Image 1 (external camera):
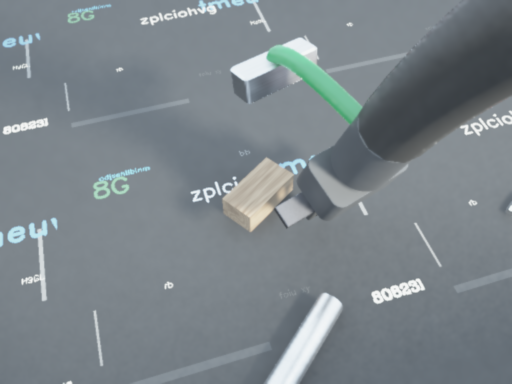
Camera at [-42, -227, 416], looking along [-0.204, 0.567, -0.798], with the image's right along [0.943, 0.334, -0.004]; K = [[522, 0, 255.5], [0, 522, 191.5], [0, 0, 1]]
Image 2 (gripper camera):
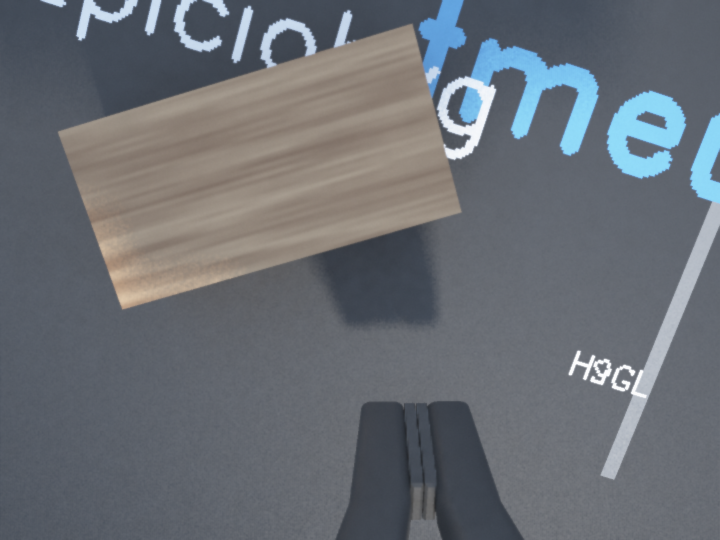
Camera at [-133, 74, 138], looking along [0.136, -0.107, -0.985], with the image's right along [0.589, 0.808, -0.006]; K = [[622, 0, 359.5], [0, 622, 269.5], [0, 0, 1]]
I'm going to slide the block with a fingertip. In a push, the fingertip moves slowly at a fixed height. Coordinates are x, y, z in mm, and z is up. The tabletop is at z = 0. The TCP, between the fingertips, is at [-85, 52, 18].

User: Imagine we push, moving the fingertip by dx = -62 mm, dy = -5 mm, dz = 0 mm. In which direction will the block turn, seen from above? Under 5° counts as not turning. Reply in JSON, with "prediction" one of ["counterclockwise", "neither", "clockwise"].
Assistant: {"prediction": "clockwise"}
